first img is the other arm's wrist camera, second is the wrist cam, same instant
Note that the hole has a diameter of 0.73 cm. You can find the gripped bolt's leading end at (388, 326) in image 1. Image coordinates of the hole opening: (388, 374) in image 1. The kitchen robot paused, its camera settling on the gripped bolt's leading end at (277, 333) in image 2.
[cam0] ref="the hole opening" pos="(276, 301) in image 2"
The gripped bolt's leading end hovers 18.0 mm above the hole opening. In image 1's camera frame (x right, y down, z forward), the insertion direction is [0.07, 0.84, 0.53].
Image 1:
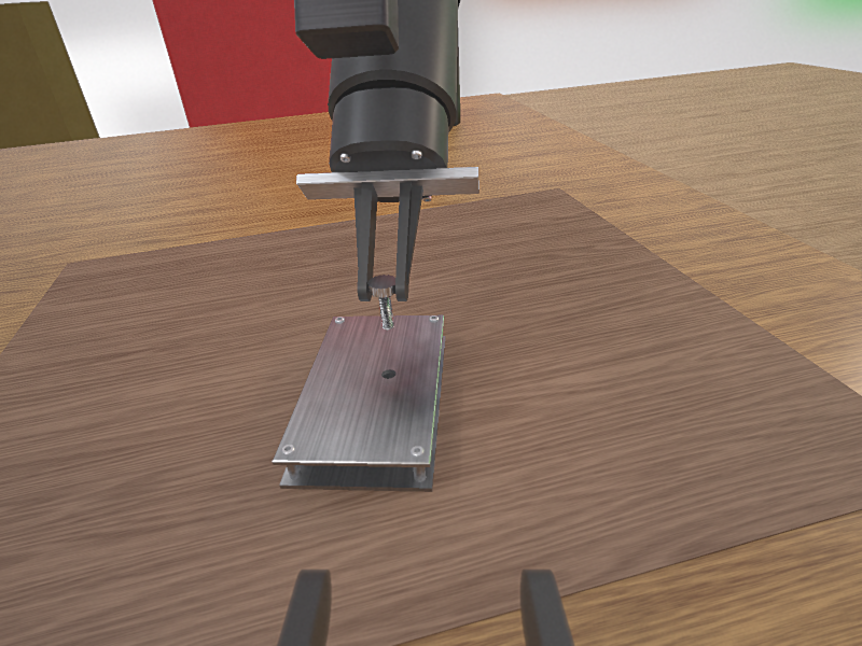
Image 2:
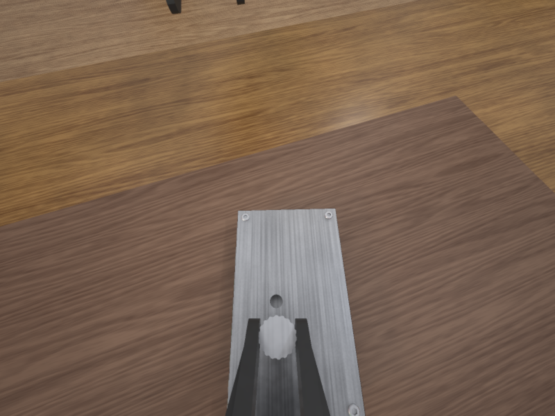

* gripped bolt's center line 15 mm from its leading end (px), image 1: (385, 301)
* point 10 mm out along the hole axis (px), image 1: (386, 357)
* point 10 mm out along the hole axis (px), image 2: (276, 299)
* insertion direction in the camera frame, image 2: [0.01, 0.44, 0.90]
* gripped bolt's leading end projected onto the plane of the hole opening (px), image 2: (278, 332)
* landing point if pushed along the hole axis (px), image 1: (391, 355)

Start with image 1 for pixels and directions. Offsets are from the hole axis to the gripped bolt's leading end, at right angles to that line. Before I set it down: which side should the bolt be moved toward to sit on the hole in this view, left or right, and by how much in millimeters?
Left, 3 millimeters

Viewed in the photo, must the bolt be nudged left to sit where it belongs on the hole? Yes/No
Yes

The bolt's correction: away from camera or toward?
Toward the camera.

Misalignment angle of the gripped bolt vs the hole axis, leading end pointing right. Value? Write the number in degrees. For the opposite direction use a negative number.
0
